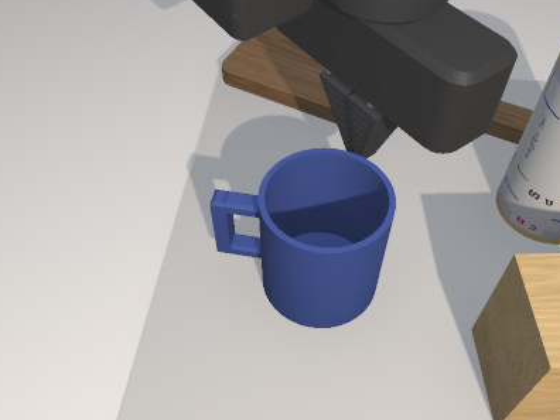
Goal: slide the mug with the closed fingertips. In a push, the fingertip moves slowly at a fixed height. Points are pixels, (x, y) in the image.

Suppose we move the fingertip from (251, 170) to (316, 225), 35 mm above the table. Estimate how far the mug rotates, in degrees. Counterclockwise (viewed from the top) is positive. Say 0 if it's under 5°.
-13
